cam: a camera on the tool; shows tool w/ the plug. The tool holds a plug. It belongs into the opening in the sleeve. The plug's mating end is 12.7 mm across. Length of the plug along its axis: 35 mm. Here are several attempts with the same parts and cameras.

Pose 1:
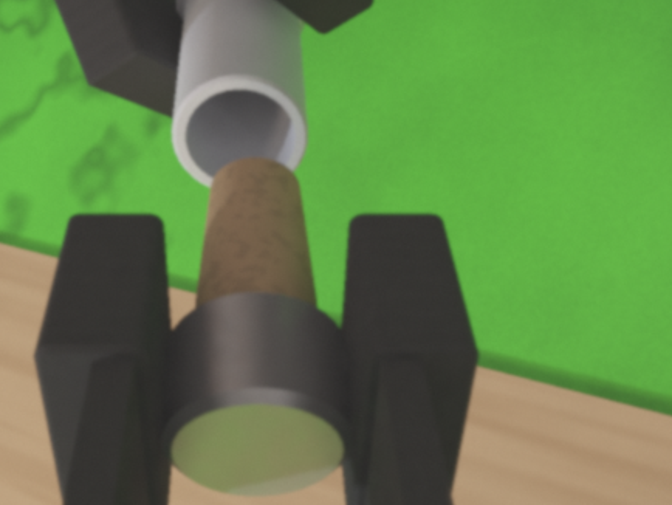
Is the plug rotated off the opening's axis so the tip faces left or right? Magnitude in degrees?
0°
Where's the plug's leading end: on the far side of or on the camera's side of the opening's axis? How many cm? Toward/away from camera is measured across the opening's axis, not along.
Far side, 0.1 cm
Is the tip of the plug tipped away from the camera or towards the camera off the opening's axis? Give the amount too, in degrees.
Towards, 8°
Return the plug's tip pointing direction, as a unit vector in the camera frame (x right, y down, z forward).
[-0.02, -0.78, 0.62]
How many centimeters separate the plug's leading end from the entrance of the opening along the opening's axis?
0.9 cm

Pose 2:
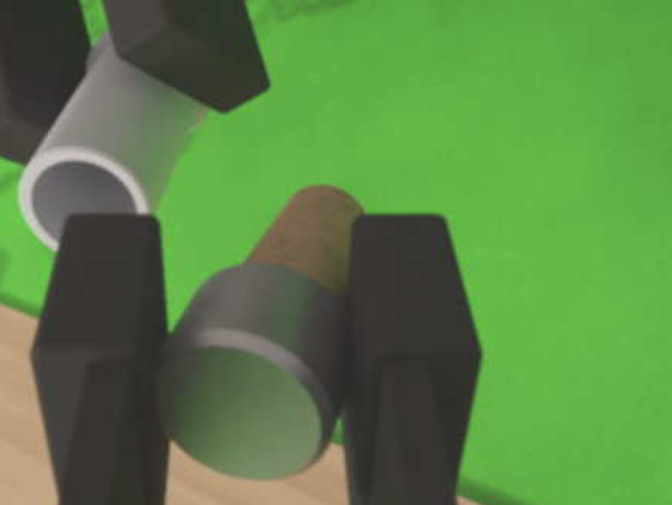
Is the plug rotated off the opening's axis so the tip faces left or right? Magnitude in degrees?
Right, 9°
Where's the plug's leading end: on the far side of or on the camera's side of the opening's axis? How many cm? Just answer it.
Camera's side, 1.0 cm
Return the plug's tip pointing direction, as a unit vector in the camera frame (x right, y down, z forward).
[0.27, -0.59, 0.76]
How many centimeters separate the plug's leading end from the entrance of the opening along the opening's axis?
0.1 cm

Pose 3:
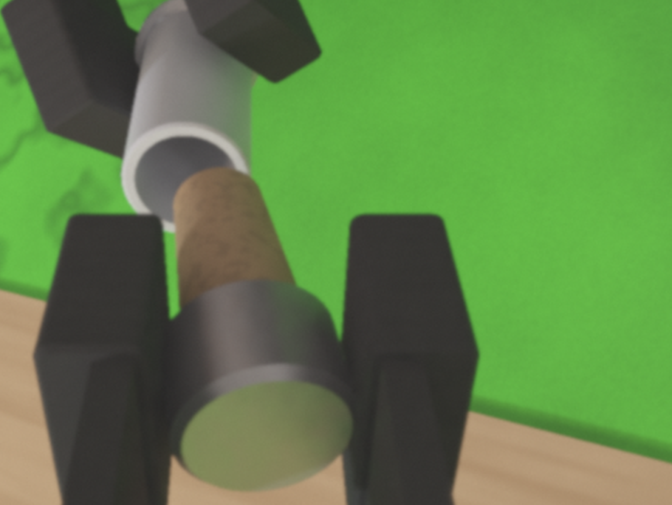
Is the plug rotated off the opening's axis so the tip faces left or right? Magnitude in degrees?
Left, 9°
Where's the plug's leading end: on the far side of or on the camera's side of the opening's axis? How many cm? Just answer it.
Camera's side, 0.4 cm
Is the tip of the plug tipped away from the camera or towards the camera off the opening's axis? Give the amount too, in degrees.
Towards, 4°
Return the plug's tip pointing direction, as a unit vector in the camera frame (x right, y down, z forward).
[-0.17, -0.71, 0.68]
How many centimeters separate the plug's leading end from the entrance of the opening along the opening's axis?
1.1 cm

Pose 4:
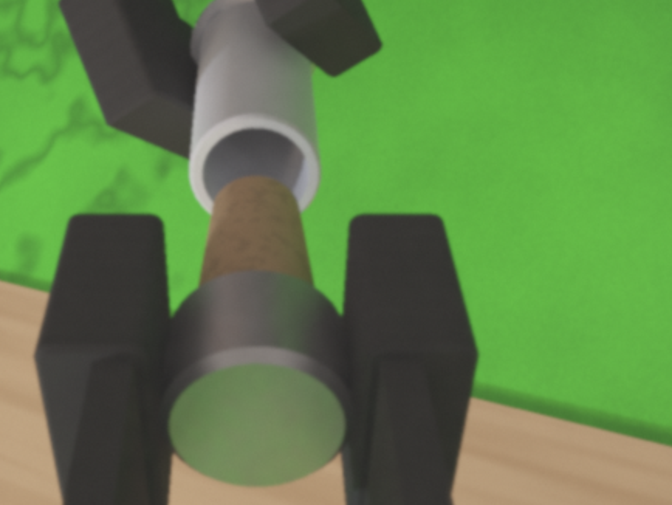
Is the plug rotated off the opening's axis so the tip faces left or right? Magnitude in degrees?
0°
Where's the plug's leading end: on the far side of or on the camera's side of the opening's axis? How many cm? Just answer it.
0.0 cm
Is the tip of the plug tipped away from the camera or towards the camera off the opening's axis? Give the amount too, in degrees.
0°
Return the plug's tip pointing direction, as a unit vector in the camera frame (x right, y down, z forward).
[-0.02, -0.65, 0.76]
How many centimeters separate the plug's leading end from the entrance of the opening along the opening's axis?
0.9 cm

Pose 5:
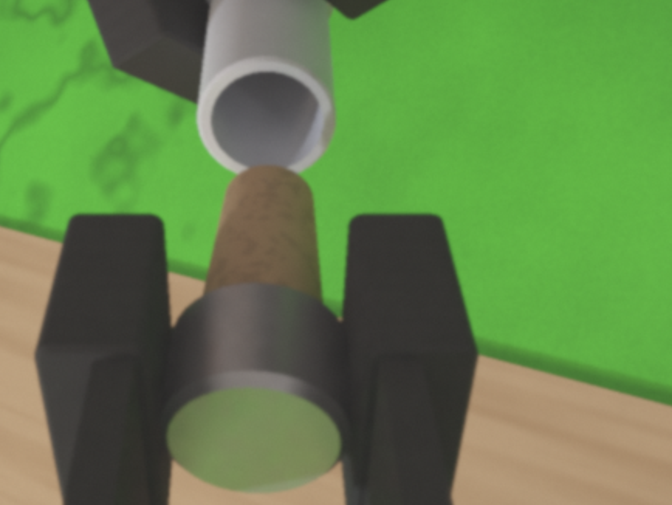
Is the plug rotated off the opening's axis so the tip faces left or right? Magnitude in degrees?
Right, 2°
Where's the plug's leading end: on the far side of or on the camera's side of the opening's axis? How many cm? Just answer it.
Far side, 0.5 cm
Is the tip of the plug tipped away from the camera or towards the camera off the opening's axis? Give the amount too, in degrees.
Towards, 4°
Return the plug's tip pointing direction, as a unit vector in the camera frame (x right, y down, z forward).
[0.03, -0.73, 0.68]
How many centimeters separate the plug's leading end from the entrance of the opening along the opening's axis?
0.8 cm

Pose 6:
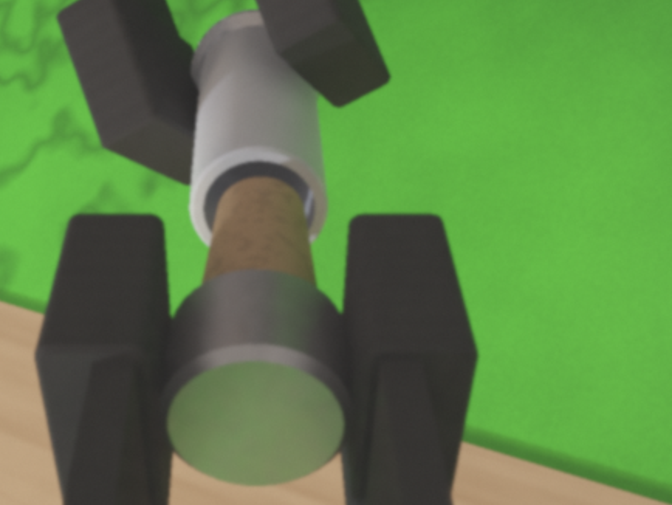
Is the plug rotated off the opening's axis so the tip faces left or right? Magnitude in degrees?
Right, 1°
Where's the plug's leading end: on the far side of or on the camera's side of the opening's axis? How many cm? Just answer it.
0.0 cm
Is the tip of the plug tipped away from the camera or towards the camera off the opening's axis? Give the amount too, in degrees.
0°
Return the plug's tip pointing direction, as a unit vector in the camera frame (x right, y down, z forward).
[0.00, -0.64, 0.77]
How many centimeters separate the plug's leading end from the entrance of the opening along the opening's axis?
0.1 cm

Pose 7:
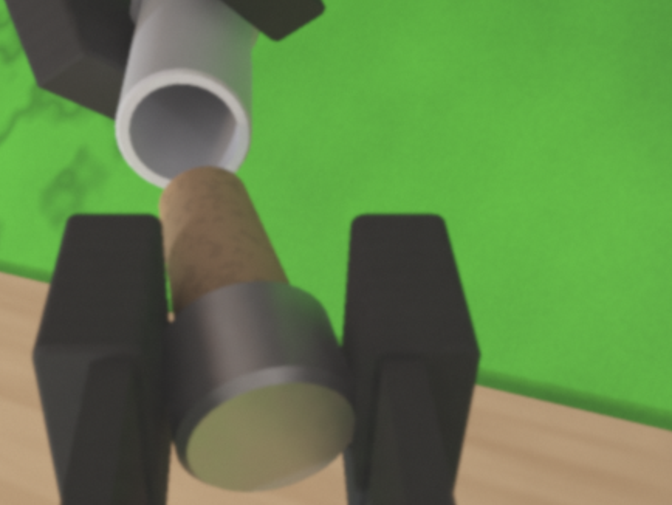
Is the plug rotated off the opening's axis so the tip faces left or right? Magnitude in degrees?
Left, 13°
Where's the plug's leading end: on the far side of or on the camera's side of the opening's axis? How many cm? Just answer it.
Far side, 0.3 cm
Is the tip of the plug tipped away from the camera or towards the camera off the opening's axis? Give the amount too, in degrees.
Towards, 5°
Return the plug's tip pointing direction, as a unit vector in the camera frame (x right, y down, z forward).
[-0.23, -0.72, 0.66]
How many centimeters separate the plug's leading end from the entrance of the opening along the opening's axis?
1.0 cm

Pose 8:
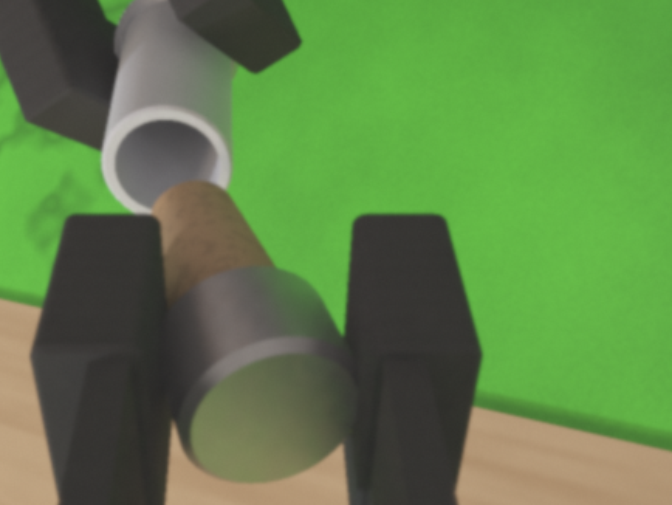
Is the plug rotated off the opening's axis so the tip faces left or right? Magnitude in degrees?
Left, 14°
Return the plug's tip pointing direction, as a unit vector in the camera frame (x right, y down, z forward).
[-0.28, -0.62, 0.74]
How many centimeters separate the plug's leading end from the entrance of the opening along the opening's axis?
1.2 cm
